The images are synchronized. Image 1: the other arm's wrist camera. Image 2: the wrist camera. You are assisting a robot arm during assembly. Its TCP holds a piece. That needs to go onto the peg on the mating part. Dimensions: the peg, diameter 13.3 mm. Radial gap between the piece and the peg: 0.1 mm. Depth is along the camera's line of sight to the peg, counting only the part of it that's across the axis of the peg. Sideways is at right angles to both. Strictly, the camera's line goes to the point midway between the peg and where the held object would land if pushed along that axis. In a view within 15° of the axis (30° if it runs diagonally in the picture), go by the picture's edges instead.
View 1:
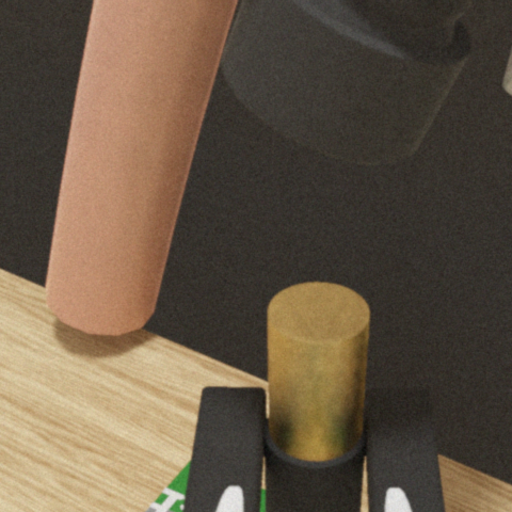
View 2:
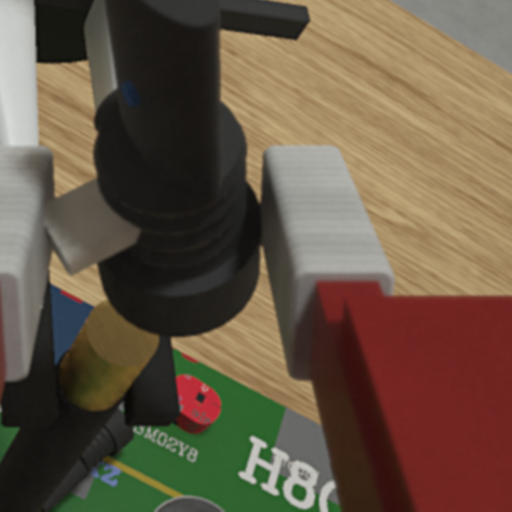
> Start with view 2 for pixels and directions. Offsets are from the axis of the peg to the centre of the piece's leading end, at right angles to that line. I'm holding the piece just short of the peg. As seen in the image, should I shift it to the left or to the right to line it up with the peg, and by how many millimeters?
To the left, 1.6 mm
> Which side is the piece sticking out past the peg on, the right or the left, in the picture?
right
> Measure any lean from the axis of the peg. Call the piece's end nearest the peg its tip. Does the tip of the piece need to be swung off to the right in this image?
No.
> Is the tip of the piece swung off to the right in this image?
Yes.
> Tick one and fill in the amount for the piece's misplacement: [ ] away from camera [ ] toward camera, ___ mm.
Toward camera, 1.8 mm
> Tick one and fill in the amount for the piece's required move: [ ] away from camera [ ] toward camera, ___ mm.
Away from camera, 1.8 mm
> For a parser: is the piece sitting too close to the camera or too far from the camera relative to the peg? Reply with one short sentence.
It is too close to the camera.
